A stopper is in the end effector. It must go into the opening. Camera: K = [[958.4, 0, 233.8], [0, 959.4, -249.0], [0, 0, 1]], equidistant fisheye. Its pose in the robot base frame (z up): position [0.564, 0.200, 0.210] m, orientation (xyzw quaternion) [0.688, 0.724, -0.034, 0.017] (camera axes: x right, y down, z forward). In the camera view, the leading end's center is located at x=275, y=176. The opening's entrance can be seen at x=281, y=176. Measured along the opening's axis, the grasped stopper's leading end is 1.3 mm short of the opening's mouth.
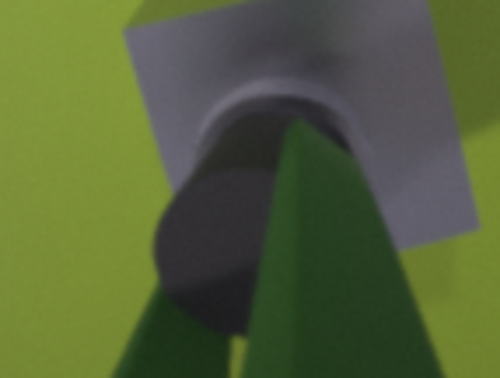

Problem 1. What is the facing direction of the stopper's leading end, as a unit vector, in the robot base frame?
[0.06, 0.08, -0.99]
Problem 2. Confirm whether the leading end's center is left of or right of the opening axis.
Left
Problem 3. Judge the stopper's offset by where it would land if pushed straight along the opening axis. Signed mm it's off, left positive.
1 mm
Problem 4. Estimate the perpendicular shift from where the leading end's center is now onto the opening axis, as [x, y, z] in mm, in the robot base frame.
[0.5, 1.1, 0.0]
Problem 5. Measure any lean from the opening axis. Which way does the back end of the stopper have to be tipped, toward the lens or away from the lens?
Away from the lens
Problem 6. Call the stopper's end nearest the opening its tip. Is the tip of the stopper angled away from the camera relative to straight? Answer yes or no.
yes
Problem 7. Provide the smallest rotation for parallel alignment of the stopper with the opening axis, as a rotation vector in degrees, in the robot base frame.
[-5, 3, 0]
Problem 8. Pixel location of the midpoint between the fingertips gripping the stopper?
x=260, y=210
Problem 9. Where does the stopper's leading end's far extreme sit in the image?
x=270, y=236
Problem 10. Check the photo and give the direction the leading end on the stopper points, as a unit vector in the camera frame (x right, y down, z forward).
[0.15, 0.09, 0.98]
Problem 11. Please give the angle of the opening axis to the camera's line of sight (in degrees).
24
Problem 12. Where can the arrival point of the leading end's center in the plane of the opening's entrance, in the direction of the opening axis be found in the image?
x=275, y=173
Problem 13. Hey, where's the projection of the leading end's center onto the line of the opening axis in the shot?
x=281, y=179
